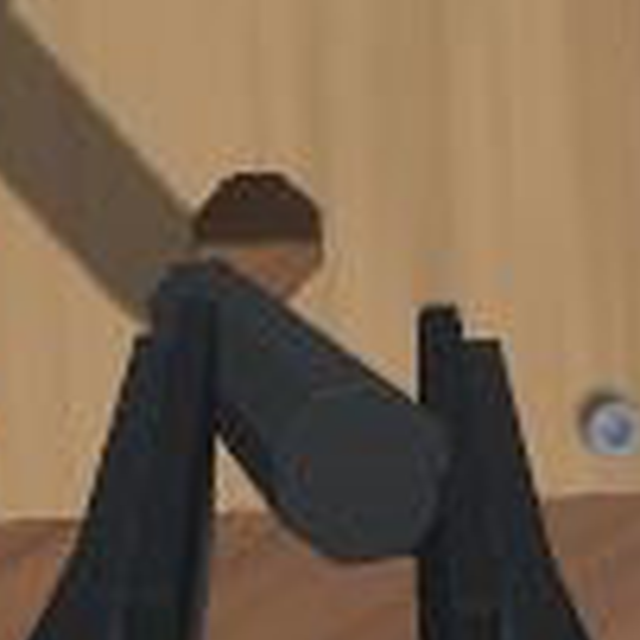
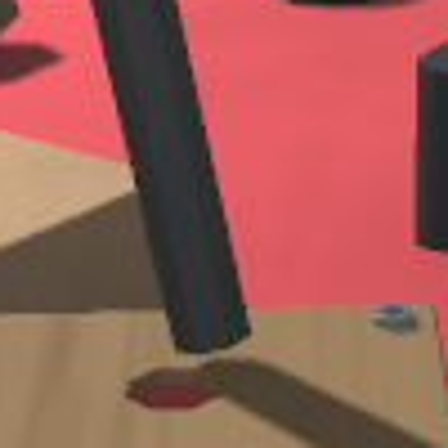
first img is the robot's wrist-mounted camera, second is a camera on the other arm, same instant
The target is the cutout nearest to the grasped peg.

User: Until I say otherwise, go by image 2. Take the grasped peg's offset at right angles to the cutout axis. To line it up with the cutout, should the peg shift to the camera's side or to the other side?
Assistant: the camera's side
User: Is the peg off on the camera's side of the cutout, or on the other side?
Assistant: the other side
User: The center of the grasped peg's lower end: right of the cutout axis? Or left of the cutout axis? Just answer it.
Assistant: Right
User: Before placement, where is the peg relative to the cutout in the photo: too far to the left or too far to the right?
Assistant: It's too far to the right.
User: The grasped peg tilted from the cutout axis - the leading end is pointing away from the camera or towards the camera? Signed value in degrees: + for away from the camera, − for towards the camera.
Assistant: -3.5
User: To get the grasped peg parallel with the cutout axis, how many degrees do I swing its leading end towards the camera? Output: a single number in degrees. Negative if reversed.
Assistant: -3.5
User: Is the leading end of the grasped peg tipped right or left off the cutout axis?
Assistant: Right
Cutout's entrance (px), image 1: (256, 237)
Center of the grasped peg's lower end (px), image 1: (204, 315)
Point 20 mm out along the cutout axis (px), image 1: (245, 248)
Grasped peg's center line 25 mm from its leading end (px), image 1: (245, 355)
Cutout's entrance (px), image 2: (174, 388)
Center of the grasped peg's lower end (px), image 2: (212, 338)
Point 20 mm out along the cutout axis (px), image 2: (166, 230)
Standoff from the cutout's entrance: 3.6 mm
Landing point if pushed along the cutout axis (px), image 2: (213, 365)
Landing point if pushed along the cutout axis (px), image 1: (207, 312)
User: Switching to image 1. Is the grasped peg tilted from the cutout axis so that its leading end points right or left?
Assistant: Left
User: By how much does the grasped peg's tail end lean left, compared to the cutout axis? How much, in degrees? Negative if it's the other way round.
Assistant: -10.4
